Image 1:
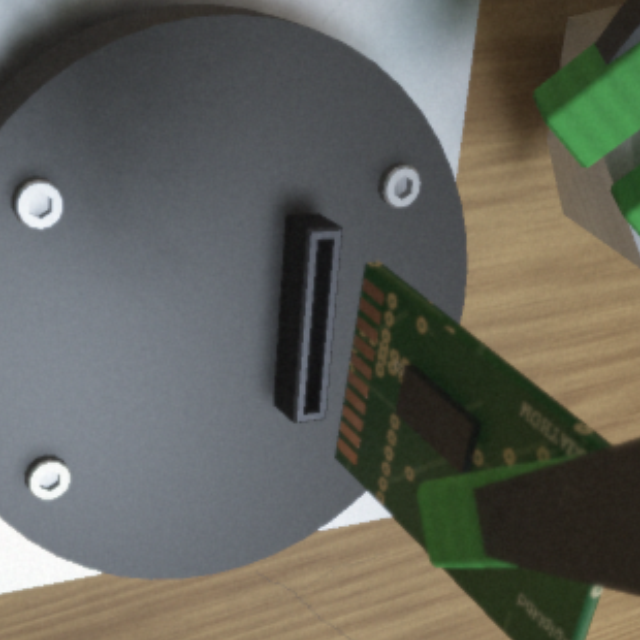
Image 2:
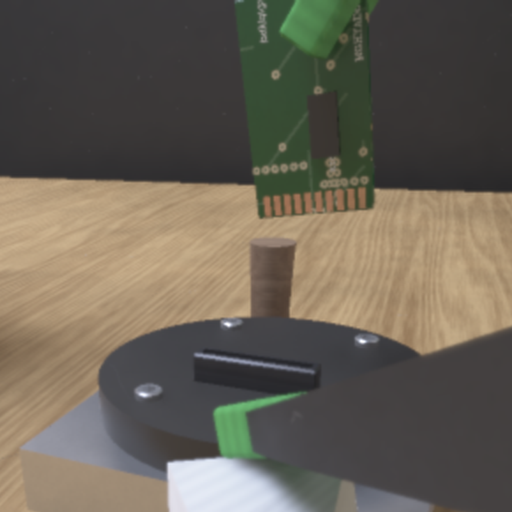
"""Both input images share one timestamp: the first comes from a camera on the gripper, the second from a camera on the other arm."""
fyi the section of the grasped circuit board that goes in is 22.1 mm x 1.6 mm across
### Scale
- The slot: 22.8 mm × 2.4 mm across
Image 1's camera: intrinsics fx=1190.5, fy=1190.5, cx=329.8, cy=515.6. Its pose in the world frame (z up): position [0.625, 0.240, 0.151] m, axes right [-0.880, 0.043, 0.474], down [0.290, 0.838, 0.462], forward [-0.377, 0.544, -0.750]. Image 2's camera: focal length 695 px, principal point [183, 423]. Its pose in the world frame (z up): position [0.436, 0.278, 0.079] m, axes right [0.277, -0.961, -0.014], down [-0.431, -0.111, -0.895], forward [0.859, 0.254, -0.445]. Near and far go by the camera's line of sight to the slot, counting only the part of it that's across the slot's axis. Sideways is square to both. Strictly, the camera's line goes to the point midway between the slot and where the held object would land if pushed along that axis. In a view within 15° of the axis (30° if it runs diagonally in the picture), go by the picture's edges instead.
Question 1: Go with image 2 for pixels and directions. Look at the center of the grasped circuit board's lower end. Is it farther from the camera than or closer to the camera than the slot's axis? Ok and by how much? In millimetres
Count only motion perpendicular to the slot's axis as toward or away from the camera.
8.2 mm farther
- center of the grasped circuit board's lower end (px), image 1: [354, 363]
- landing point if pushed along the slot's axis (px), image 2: [306, 345]
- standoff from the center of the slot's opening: 26.7 mm
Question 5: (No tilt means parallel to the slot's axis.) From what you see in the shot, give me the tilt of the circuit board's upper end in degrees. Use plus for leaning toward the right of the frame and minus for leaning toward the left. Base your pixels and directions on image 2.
-8°
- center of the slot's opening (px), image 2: [256, 358]
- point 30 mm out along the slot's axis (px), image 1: [452, 428]
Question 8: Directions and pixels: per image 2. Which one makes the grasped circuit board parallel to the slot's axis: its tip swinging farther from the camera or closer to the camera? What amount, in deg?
1° closer
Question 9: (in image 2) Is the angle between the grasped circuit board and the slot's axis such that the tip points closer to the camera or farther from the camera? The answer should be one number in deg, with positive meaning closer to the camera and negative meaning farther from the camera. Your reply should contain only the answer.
-1
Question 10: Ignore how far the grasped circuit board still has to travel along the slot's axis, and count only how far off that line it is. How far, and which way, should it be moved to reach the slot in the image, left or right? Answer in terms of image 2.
9.9 mm left
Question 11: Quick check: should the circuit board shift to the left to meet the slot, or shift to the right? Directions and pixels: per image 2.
It should shift to the left.
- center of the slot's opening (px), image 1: [318, 329]
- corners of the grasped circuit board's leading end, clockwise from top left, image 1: [364, 262], [378, 260], [346, 453], [333, 456]
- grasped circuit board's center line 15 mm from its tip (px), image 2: [308, 129]
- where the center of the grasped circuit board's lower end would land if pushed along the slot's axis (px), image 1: [243, 279]
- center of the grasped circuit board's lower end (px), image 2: [315, 213]
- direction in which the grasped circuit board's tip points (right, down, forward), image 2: [0.16, 0.88, 0.44]
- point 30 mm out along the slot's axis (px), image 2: [261, 201]
